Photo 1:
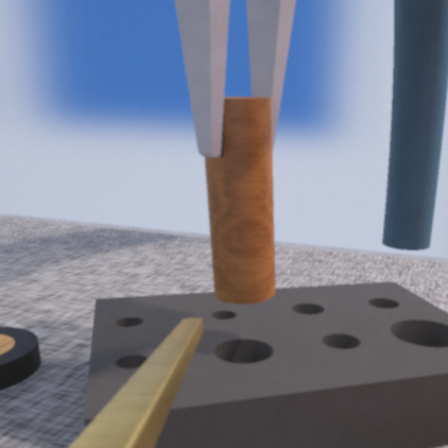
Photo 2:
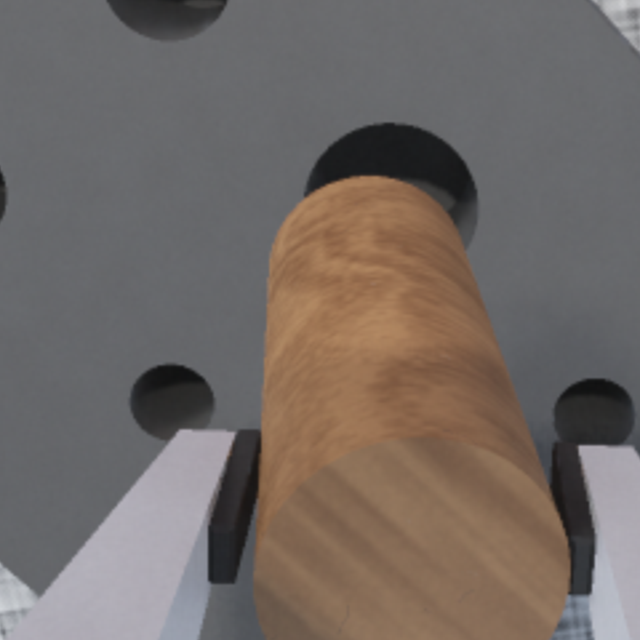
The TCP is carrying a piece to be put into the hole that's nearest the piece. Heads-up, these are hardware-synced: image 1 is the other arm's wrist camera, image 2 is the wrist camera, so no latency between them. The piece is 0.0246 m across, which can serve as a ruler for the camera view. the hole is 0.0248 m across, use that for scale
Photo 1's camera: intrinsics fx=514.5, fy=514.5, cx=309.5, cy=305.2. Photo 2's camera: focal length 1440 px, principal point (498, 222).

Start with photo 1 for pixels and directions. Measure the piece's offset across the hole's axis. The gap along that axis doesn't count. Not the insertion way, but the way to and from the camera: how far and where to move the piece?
2.2 mm closer to the camera

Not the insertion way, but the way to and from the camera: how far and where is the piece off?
2.2 mm too far from the camera

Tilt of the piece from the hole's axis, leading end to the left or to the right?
Right

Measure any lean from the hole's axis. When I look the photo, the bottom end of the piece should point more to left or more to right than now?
left
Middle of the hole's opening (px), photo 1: (243, 350)
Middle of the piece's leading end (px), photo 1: (245, 292)
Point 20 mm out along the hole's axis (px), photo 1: (244, 305)
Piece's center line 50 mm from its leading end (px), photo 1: (239, 165)
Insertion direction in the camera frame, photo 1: [-0.05, 0.94, 0.32]
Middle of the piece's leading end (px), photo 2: (368, 270)
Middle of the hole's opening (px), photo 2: (391, 208)
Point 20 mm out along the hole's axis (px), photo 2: (386, 252)
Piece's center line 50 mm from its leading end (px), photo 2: (394, 449)
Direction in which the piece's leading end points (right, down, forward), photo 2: [-0.13, -0.30, 0.94]
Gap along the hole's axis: 0.0249 m
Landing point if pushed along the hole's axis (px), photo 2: (376, 213)
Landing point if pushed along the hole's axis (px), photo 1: (244, 348)
